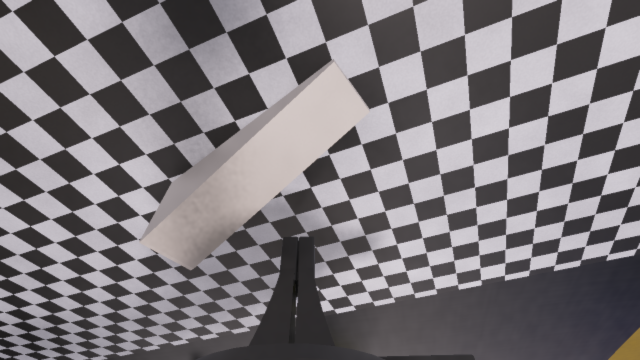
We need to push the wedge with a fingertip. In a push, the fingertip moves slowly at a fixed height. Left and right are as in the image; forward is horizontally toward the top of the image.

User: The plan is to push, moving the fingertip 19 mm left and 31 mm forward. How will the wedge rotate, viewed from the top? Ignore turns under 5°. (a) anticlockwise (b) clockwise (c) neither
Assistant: a

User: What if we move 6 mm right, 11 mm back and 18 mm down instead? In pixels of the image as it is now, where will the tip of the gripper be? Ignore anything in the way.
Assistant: (313, 230)

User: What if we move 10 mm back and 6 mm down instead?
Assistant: (300, 247)

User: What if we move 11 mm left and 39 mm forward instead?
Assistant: (267, 183)

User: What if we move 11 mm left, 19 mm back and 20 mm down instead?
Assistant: (283, 238)

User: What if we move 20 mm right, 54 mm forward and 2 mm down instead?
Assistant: (347, 147)
